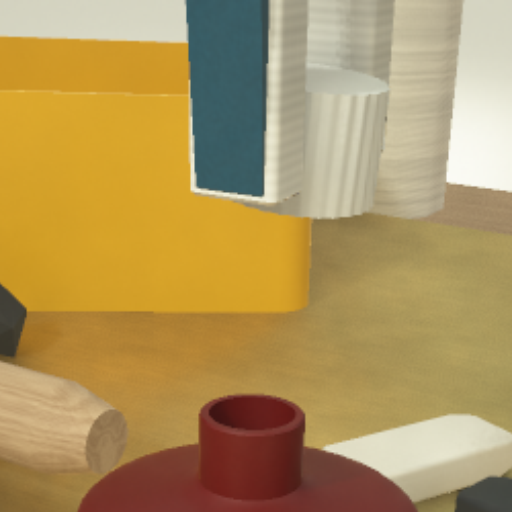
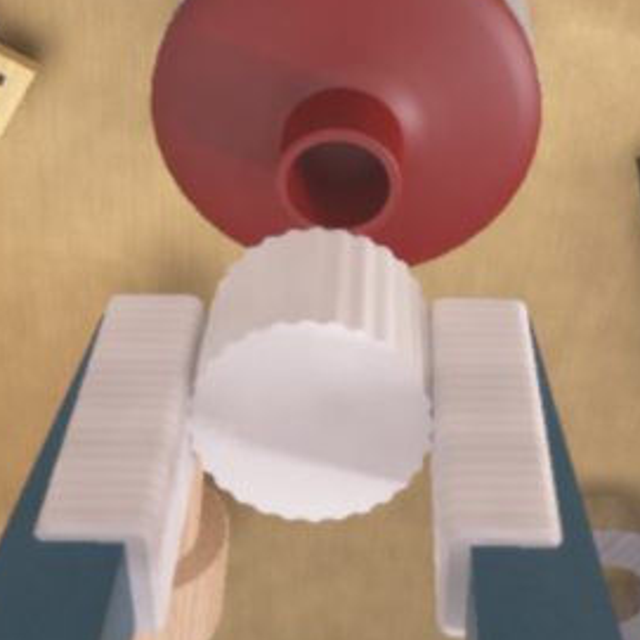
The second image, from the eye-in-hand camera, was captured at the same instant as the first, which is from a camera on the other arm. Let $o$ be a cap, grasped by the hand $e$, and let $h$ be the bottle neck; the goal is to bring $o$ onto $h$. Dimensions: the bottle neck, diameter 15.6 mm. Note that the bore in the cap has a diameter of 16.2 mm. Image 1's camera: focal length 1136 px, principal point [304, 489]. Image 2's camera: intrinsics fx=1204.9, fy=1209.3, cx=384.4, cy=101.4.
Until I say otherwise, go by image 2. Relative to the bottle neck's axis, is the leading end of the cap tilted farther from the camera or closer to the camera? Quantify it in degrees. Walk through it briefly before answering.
Leading end at [320, 323]
10 mm back along its center line: [314, 388]
If it were straight, that would be at [311, 396]
The difference has a component of 8.1 px closer to the camera
At about 8.57 px/mm, that's 8.1 / 8.57 = 0.9 mm
Its rear end leans asin(0.9 / 10) = 5° that way, so its leading end points farther from the camera
=> farther, 5°

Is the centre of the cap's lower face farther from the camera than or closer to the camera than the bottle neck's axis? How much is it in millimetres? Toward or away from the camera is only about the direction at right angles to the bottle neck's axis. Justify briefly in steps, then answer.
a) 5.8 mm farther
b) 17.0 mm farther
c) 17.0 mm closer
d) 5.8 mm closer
Image 2: leading end at [320, 323], bottle neck at [337, 186]
Image 1: leading end at [295, 194], bottle neck at [252, 412]
Let g be the gap along the axis, d the offset away from image 2's camera, and s the offset to the right in image 2
s ≈ -0.2 mm
In image 2 it looks 13.1 mm out along the axis: 0.55 g + 0.83 d = 13.1
In image 1 it looks 28.9 mm out along the axis: 0.92 g + 0.2 d - 0.33 s = 28.9
Solving: g = 32.6 mm, d = -5.8 mm
=> d
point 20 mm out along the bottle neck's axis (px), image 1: [255, 279]
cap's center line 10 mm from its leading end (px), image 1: [304, 116]
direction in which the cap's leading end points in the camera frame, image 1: [-0.12, 0.86, 0.49]
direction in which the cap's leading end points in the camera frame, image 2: [0.00, -0.41, 0.91]
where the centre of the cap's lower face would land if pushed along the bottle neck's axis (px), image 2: [340, 146]
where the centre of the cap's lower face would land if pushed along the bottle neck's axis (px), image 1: [286, 420]
